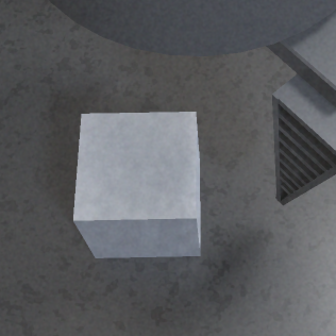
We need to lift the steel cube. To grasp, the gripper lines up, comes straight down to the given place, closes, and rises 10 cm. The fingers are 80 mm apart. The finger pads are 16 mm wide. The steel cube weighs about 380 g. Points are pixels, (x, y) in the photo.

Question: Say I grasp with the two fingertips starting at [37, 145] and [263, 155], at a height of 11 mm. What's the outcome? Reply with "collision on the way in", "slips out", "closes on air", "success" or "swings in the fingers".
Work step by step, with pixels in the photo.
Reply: Way in: clear.
The fingers overlap it by 25 mm from their tips.
Width at the pads: 36 mm
Once gripped, the pads press on it head-on.
Weight: about 380 g
Center of mass: [143, 188], 16 mm horizontally from the middle of where it's gripped
The pads can hold that.
Answer: success
